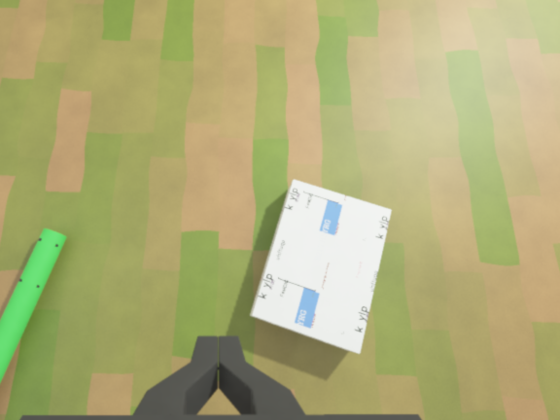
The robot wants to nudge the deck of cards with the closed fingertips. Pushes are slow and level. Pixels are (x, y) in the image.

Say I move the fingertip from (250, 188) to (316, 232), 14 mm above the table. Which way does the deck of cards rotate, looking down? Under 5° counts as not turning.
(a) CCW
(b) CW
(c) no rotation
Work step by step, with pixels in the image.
In the image, it goes mostly right.
The center of mass is at (320, 262).
The push's line passes above the center of mass.
Pushing right, above the center of mass, turns it clockwise.
Answer: b
